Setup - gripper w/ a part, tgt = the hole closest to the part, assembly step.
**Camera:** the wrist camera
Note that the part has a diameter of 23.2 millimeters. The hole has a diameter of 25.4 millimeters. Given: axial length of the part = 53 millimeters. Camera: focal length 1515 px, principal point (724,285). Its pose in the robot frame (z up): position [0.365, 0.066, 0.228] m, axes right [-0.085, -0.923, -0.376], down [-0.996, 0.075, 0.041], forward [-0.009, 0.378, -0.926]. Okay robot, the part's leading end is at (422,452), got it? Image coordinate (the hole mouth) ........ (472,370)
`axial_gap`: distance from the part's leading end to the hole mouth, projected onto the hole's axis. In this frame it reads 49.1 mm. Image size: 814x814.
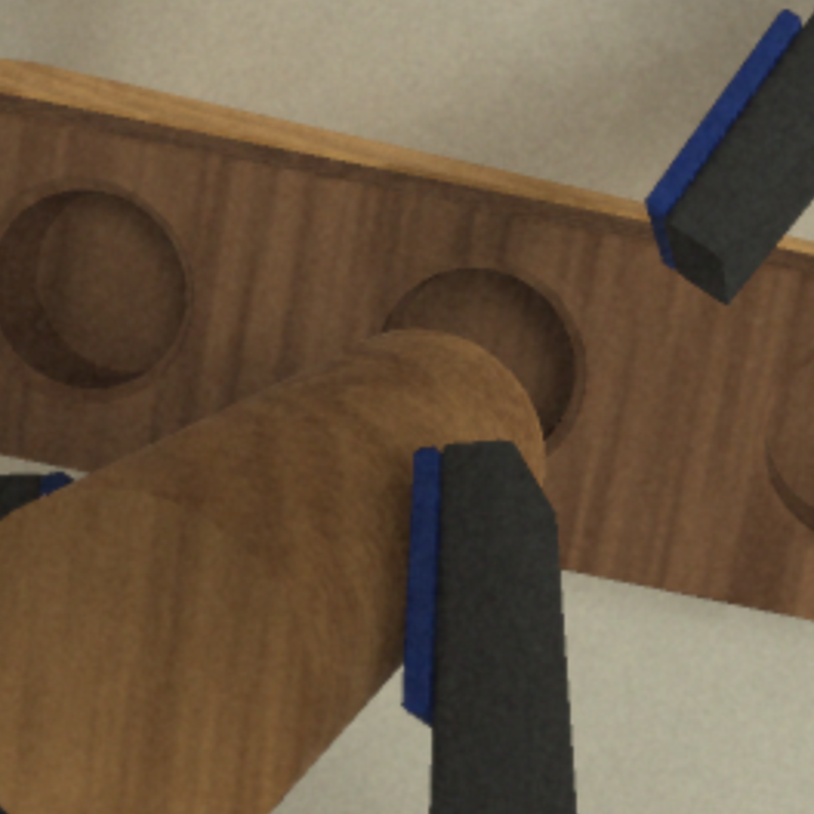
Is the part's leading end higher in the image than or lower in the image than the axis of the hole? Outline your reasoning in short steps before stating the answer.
Tip at (422,452), hole at (472,370)
Gap along the axis ≈ 49.1 mm
Pushed straight in, it lands at (517,363)
Its miss has a component of 6.8 px up in the image
Scale that way ≈ 7.94 px/mm
Offset = 6.8 / 7.94 = 0.9 mm
Answer: Higher
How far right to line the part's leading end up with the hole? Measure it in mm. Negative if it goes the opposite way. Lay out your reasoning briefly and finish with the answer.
Tip at (422,452), hole at (472,370)
Gap along the axis ≈ 49.1 mm
Pushed straight in, it lands at (517,363)
Its miss has a component of 45.5 px right
Scale that way ≈ 7.99 px/mm
Offset = 45.5 / 7.99 = 5.7 mm
Answer: -5.7
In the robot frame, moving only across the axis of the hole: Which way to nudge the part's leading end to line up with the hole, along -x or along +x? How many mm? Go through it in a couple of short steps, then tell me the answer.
Move right ≈ -5.7 mm, along [-0.09, -0.94, -0.34]
Move down in the image ≈ 0.9 mm, along [-0.99, 0.12, -0.07]
x: -5.7 × -0.09 + 0.9 × -0.99 = -0.4 mm
Answer: 0.4 mm -x
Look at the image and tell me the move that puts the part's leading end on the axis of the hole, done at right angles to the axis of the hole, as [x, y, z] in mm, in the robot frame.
[-0.3, 5.4, 1.9]
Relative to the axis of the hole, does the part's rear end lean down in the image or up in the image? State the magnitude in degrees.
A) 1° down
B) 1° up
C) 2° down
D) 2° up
C
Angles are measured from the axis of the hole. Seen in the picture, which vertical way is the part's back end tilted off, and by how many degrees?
Down, 2°
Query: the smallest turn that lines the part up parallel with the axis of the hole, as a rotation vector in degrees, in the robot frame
[6, 1, 1]
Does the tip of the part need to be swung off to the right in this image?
No.
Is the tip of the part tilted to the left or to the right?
The tip is tilted to the right.
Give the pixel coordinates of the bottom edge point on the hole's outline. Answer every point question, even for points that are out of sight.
(474,469)
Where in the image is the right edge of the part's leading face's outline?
(544,456)
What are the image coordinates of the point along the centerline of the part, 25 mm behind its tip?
(312,535)
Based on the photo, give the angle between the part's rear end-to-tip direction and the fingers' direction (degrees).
56
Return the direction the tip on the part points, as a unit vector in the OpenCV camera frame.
[0.14, -0.14, 0.98]
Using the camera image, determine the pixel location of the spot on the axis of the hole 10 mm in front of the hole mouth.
(454,384)
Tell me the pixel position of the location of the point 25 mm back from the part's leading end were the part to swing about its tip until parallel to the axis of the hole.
(342,526)
